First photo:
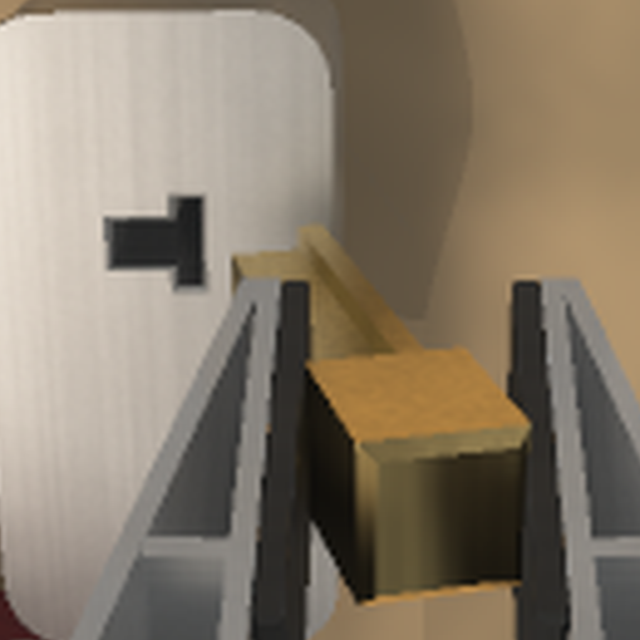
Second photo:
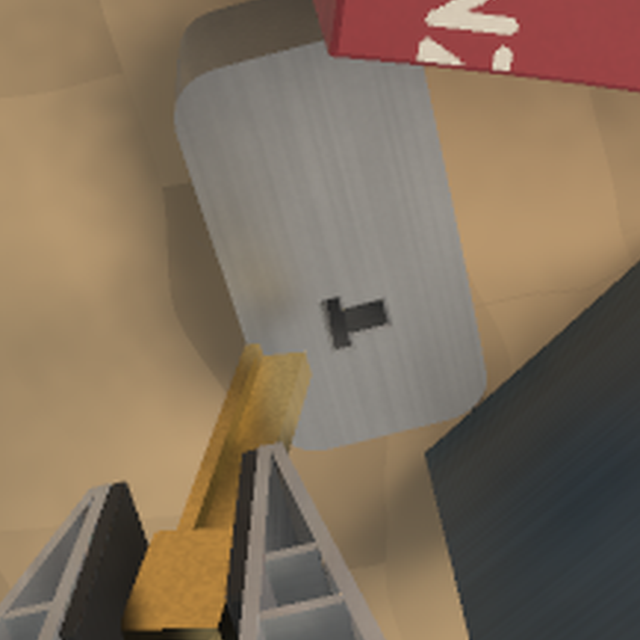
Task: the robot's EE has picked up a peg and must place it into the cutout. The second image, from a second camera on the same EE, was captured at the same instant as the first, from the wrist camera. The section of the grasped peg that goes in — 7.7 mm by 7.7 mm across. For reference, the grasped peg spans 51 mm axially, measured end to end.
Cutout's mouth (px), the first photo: (155, 244)
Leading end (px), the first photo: (277, 272)
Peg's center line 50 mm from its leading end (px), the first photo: (445, 518)
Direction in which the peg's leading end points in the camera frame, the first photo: [-0.26, -0.32, 0.91]
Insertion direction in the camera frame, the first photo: [0.00, -0.33, 0.94]
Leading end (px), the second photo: (280, 365)
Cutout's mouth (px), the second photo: (357, 320)
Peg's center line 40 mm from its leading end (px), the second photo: (206, 592)
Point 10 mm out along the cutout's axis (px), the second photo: (365, 361)
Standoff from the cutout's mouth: 7 mm
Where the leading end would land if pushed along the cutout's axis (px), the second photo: (277, 337)
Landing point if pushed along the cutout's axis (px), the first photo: (282, 248)

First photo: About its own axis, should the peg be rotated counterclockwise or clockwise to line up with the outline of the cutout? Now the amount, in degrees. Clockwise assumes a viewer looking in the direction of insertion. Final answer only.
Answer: 0°

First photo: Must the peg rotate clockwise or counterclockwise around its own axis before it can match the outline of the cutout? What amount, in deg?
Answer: 0°

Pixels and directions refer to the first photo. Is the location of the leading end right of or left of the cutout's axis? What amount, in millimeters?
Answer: Right, 11 mm

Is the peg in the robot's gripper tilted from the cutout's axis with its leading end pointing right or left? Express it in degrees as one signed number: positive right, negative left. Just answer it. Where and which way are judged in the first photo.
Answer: -14

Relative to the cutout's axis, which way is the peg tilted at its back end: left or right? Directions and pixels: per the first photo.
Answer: Right
